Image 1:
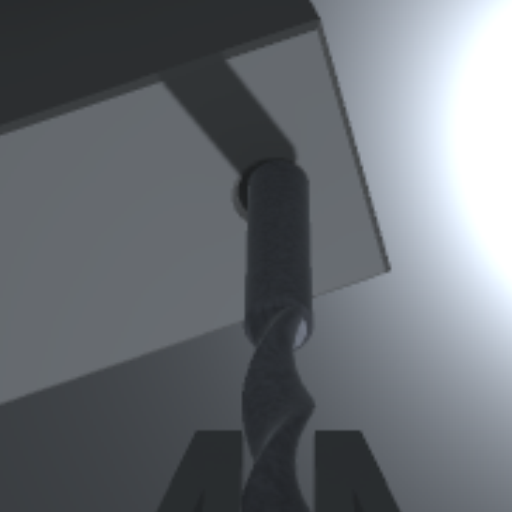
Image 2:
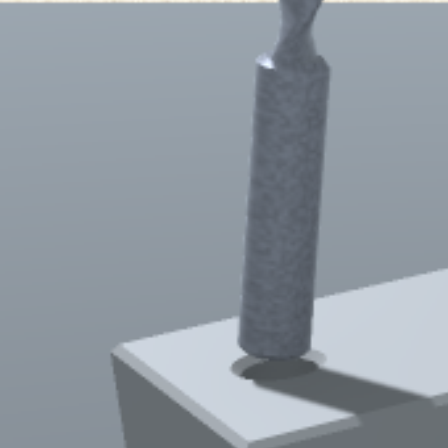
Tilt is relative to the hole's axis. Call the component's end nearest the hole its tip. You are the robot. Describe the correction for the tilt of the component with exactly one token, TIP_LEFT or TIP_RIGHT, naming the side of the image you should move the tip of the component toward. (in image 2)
TIP_RIGHT
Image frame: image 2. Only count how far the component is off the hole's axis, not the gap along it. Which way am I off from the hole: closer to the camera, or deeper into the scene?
Closer to the camera.
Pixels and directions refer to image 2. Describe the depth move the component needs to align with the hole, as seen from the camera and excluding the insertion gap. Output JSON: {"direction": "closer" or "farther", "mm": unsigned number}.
{"direction": "farther", "mm": 2.3}
